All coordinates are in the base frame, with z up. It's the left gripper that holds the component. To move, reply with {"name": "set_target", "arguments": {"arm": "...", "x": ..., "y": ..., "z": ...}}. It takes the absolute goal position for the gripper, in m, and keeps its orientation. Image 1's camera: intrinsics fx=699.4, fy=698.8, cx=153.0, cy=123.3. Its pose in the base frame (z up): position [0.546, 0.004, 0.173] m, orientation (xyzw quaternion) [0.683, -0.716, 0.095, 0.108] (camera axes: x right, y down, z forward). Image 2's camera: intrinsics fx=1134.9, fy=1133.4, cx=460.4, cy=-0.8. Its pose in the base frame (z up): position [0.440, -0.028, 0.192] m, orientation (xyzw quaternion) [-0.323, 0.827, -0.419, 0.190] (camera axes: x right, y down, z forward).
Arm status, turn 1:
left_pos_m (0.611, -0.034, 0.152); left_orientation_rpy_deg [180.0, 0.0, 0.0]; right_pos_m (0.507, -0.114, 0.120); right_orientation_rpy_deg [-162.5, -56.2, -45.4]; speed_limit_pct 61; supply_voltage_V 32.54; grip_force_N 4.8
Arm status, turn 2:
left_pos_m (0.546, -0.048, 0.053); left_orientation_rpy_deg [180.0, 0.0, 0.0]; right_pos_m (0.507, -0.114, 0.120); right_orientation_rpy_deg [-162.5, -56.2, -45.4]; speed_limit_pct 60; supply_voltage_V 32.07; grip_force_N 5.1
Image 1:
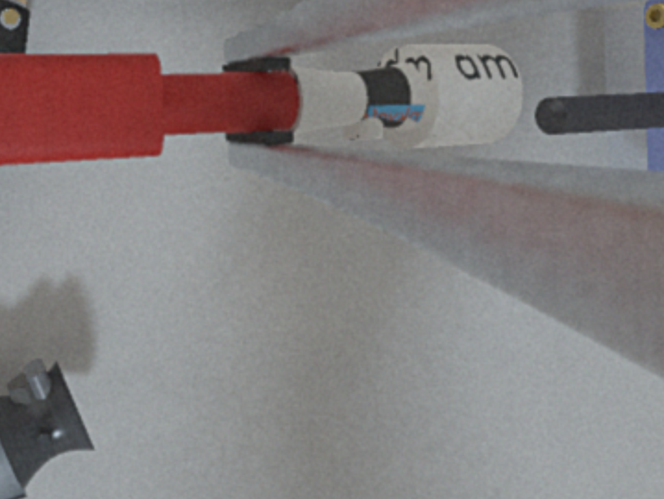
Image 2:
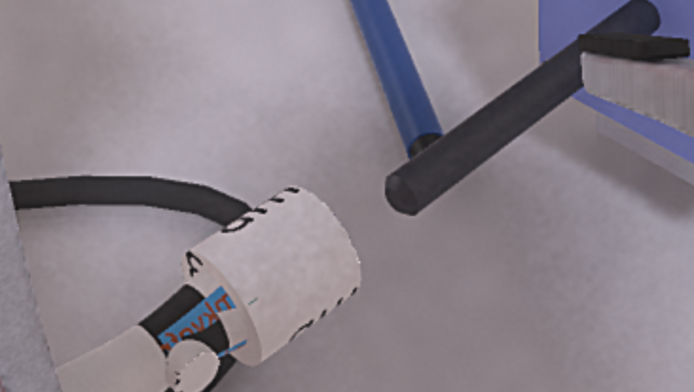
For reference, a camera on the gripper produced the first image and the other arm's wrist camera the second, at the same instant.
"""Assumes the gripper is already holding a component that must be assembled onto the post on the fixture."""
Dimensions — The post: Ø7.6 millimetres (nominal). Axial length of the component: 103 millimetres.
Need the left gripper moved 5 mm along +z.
{"name": "set_target", "arguments": {"arm": "left", "x": 0.546, "y": -0.048, "z": 0.058}}

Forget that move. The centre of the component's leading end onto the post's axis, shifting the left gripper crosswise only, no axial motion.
{"name": "set_target", "arguments": {"arm": "left", "x": 0.541, "y": -0.048, "z": 0.056}}
